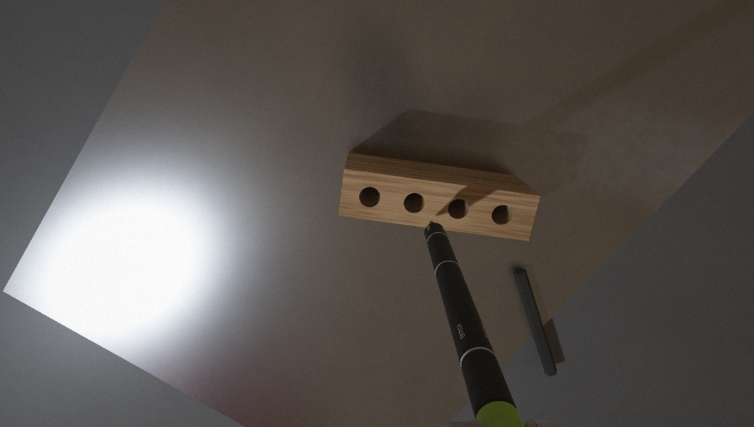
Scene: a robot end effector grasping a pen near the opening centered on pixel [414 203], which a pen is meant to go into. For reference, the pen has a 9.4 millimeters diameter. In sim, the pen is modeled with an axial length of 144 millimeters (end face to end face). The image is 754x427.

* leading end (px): [430, 221]
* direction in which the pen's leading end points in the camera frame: [0.00, -0.31, 0.95]
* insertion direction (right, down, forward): [-0.01, -0.31, 0.95]
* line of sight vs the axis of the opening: 18°
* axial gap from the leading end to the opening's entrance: 4 mm
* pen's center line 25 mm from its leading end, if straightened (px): [437, 240]
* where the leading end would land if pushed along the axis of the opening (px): [429, 219]
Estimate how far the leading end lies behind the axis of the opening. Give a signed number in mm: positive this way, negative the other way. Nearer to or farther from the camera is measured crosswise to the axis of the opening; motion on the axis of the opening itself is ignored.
10
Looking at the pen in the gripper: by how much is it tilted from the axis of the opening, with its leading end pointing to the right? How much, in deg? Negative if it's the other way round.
0
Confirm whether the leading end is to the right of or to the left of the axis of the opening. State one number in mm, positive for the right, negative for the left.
5
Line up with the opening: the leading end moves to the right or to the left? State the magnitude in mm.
5 mm left
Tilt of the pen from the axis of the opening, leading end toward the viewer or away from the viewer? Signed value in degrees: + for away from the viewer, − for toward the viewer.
0
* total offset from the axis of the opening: 12 mm
